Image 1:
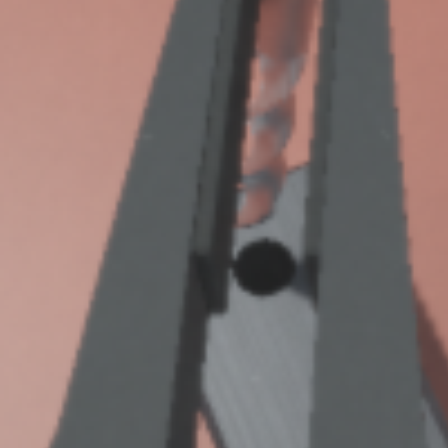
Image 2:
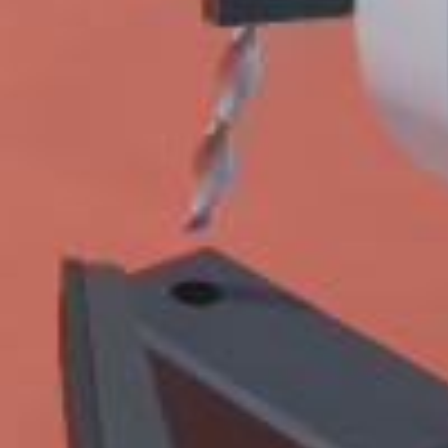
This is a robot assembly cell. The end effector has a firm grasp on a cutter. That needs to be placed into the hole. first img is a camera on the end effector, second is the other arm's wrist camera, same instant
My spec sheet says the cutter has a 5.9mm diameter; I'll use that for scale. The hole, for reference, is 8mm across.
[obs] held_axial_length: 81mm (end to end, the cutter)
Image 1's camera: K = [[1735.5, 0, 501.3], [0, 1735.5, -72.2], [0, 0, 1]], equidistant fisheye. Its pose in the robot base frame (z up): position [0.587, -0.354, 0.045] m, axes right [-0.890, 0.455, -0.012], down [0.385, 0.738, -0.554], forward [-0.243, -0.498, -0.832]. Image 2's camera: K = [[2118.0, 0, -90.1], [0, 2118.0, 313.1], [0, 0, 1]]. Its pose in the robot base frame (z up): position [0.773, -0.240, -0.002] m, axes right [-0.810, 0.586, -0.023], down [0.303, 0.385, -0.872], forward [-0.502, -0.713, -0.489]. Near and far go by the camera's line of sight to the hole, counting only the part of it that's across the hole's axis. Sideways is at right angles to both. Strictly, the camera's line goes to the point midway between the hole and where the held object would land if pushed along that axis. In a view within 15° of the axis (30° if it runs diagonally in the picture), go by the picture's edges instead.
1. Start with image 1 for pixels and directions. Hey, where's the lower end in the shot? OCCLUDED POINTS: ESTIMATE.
(253, 215)

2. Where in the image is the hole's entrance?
(264, 267)

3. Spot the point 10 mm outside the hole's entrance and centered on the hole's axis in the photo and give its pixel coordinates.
(253, 235)

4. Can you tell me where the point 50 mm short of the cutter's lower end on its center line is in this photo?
(285, 9)

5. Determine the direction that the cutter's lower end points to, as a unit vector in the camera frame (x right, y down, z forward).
[-0.18, 0.54, 0.82]

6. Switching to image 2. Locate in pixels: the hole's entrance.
(197, 293)

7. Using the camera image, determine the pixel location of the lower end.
(195, 225)

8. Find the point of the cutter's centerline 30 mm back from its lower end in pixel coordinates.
(245, 37)

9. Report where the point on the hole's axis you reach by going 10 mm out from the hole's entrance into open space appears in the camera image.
(200, 233)

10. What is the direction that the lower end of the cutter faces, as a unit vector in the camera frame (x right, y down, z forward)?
[-0.17, 0.87, 0.46]

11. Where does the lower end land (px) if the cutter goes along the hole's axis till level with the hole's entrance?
(192, 284)

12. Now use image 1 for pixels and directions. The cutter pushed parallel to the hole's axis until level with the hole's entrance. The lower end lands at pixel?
(264, 248)

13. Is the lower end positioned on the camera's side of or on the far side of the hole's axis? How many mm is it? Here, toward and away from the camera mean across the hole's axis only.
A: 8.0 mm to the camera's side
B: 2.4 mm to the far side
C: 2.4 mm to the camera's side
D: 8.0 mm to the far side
B

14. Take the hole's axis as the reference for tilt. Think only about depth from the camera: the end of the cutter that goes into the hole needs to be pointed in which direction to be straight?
Toward the camera

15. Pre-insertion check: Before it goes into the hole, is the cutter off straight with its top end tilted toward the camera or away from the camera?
Its top end is tilted 5° toward the camera.
